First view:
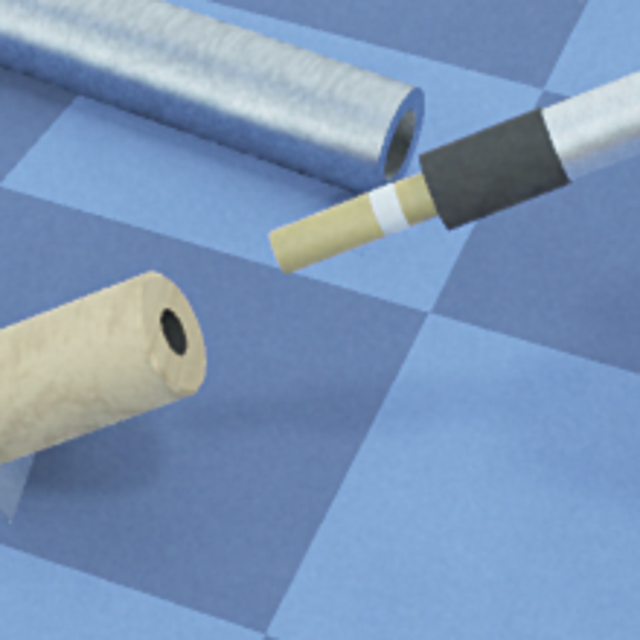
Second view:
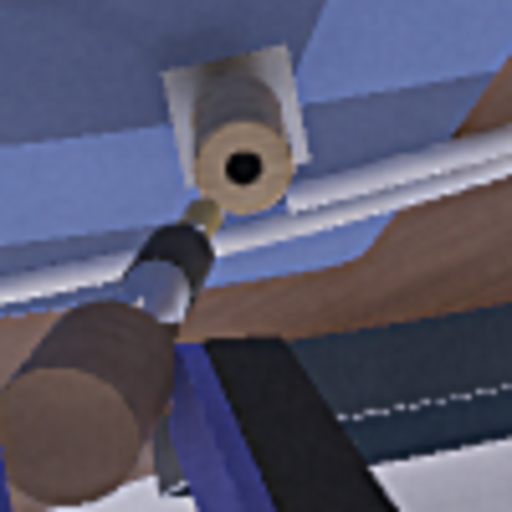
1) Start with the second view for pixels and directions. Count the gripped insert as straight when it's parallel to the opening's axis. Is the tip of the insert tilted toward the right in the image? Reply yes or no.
yes
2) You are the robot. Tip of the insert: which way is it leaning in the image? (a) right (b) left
a
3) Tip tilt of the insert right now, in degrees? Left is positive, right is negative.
-11°
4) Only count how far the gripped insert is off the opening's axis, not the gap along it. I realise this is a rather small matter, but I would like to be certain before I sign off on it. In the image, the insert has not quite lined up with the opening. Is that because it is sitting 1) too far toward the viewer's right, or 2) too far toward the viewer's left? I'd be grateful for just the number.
2
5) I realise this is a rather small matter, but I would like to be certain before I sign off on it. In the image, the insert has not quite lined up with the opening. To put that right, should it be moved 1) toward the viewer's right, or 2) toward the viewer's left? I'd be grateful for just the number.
1
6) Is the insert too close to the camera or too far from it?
Too far
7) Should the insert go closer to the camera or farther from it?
Closer
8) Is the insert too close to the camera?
No.
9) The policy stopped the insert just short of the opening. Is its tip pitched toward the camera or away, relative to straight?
Its tip is pitched away from the camera.
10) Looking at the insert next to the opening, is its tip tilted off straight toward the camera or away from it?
Its tip is tilted off away from the camera.
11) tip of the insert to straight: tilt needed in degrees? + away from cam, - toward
-4°
